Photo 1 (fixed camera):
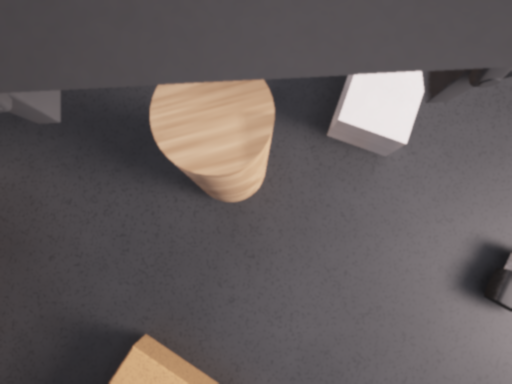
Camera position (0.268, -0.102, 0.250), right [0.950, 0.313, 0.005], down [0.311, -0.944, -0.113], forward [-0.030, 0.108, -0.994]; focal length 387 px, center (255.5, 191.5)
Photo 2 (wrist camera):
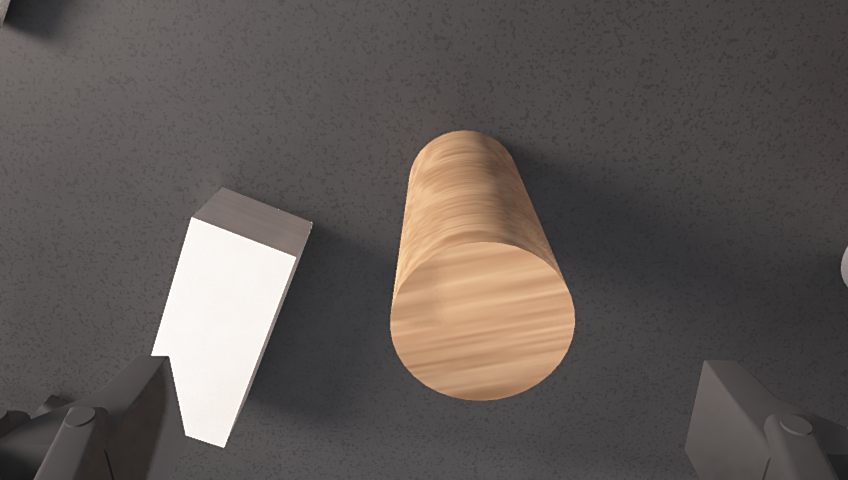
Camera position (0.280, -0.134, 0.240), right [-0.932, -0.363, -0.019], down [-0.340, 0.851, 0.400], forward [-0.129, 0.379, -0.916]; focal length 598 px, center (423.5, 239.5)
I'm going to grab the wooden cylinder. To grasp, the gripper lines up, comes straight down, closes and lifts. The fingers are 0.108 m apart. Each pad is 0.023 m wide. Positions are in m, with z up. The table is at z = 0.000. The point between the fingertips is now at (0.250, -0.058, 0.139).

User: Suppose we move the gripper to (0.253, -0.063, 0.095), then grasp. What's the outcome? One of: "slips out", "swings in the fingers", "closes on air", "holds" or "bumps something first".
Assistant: holds

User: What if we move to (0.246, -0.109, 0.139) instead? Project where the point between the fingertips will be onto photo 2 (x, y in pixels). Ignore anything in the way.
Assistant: (559, 195)

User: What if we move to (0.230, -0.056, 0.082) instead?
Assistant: (492, 305)

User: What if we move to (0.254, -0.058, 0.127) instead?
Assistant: (416, 363)

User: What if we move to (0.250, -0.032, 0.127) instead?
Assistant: (394, 452)

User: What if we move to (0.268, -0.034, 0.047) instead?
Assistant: (364, 273)
